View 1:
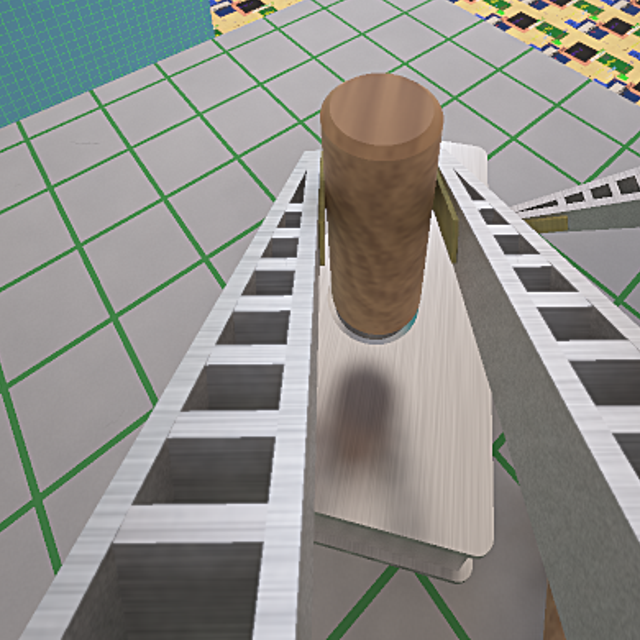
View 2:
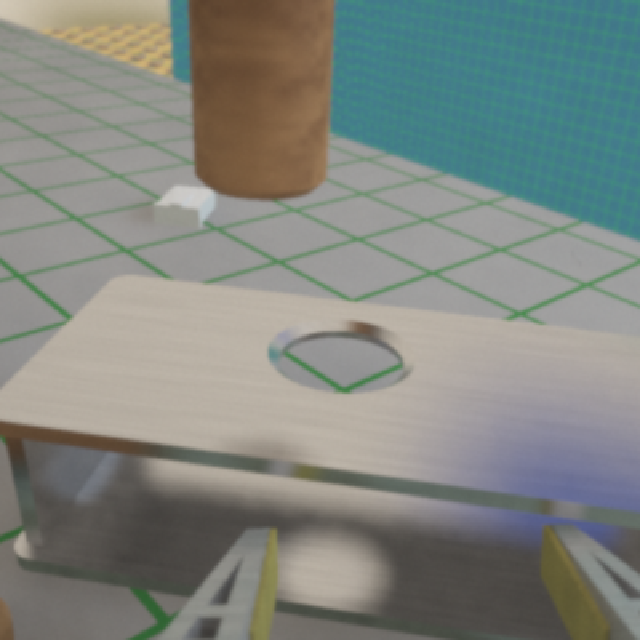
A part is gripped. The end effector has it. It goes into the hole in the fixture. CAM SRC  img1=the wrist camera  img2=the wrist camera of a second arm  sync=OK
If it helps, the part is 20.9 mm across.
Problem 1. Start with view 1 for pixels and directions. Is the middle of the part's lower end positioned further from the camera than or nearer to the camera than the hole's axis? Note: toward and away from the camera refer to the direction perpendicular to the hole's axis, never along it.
Nearer
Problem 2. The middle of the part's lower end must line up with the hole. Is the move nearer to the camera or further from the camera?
Further
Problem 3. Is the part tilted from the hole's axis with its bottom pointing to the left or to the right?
Right
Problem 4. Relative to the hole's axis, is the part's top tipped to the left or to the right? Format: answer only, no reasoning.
Left
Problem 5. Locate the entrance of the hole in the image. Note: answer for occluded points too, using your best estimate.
(373, 297)
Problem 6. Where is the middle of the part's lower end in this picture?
(375, 292)
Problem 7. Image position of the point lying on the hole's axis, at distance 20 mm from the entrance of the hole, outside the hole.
(376, 259)
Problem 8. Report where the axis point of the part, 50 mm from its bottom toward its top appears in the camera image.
(380, 150)
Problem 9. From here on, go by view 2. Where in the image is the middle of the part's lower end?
(261, 184)
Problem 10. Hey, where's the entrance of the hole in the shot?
(342, 353)
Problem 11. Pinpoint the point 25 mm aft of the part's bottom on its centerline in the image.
(261, 12)
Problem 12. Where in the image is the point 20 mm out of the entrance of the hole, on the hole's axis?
(348, 248)
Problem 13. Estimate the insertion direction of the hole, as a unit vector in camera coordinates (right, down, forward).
[-0.06, 0.85, 0.53]
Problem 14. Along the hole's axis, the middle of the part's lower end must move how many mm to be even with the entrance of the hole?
30 mm
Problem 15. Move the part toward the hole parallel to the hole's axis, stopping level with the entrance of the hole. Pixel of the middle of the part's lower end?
(260, 346)
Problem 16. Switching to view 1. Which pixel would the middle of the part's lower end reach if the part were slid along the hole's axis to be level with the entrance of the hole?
(370, 349)
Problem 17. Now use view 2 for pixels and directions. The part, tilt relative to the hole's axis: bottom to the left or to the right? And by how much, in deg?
Right, 0.1°
